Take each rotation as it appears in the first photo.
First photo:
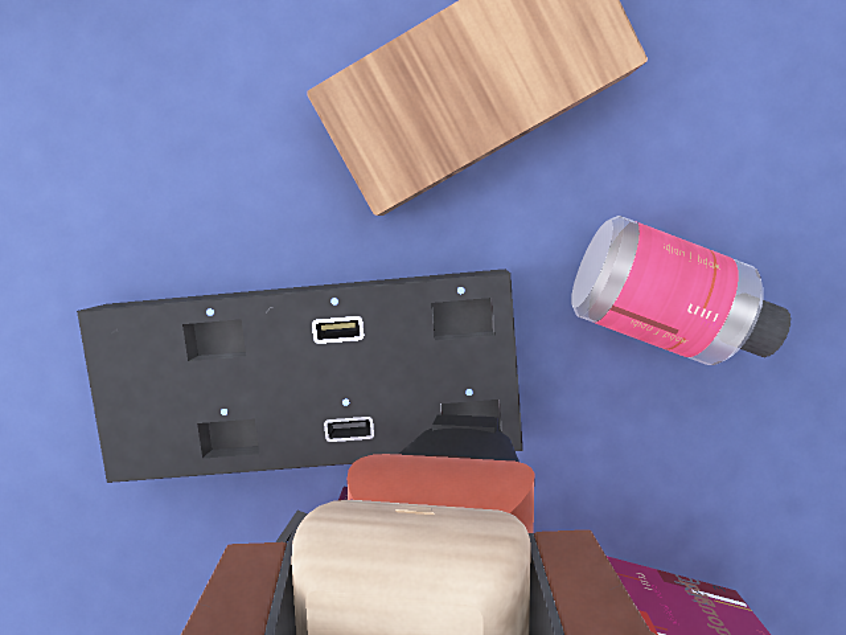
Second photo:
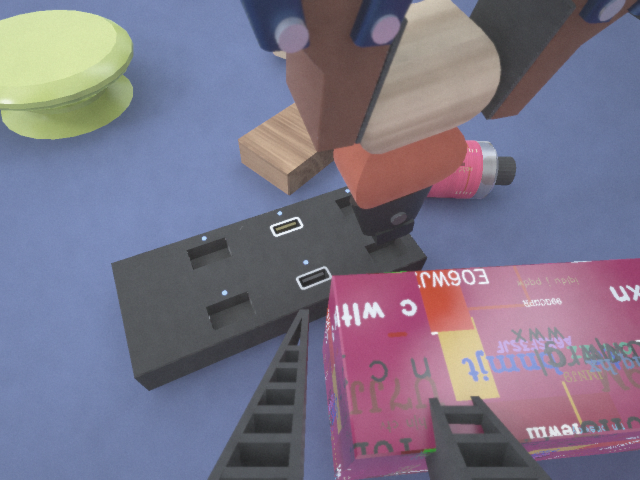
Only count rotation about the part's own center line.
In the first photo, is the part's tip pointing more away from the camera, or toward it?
away

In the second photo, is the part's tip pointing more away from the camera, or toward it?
away
